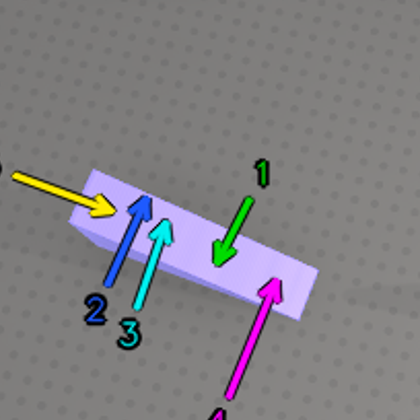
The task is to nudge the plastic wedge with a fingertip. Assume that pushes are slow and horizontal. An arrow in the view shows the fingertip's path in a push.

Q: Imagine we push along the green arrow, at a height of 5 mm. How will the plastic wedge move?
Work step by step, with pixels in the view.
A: The push goes from (249, 200) to (217, 261).
In the view, it goes mostly down.
The center of mass is at (172, 240). Projected to the push's height, it's at (176, 244).
The push's line passes right of the center of mass.
Pushing down, right of the center of mass, turns it clockwise.
Answer: It slides, and turns clockwise by about 30° (seen from above).
